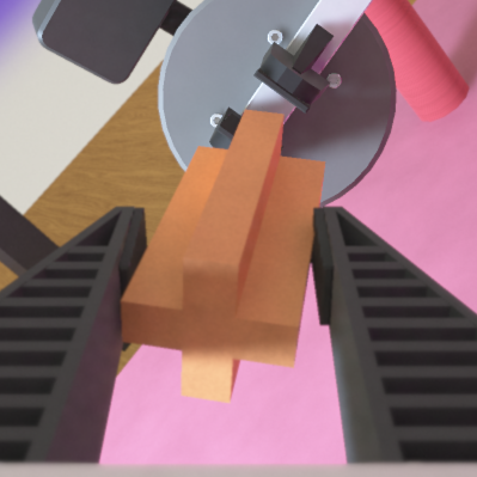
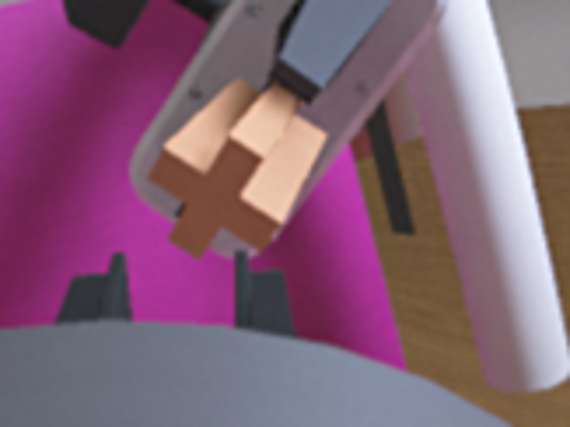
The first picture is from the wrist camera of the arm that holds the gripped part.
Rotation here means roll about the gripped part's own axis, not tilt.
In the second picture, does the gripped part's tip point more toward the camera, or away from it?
toward
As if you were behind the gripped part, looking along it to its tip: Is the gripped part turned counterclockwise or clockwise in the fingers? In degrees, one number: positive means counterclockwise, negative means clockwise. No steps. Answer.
-3
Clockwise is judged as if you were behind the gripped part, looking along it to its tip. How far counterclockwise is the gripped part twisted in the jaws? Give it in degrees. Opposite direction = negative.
-3
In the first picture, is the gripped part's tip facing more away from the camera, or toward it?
away
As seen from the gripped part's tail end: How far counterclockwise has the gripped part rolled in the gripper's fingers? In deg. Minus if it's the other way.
-3
